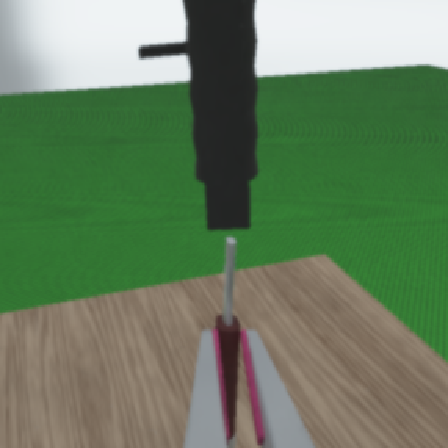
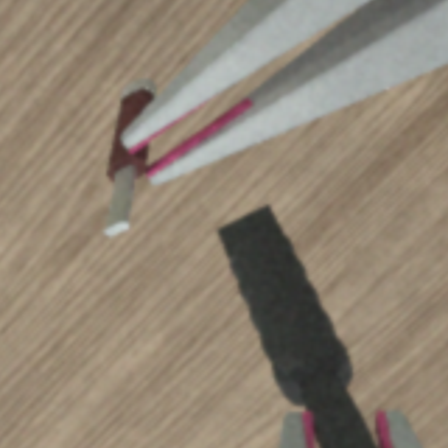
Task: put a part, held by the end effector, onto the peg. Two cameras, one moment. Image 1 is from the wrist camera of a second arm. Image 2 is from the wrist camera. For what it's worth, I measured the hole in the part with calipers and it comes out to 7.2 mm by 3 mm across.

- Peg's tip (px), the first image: [230, 240]
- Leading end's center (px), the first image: [228, 216]
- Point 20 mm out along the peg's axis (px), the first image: [233, 176]
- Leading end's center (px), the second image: [249, 230]
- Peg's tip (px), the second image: [116, 229]
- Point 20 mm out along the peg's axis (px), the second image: [108, 278]
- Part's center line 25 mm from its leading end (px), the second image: [279, 296]
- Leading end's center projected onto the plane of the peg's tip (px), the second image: [247, 190]
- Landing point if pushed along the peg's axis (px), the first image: [225, 283]

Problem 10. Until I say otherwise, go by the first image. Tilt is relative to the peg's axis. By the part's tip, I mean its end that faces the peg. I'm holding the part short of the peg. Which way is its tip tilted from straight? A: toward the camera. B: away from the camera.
B

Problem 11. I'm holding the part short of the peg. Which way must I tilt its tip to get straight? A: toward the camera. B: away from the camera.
A

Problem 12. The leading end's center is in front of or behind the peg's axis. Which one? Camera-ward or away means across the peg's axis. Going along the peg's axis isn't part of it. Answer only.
In front

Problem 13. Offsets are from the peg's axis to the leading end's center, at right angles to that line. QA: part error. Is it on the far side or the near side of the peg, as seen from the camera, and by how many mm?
Near side, 36 mm

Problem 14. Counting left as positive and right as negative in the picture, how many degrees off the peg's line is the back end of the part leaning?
4°

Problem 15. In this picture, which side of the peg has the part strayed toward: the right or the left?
It has strayed toward the left.

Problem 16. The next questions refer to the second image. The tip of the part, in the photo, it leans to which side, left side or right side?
left
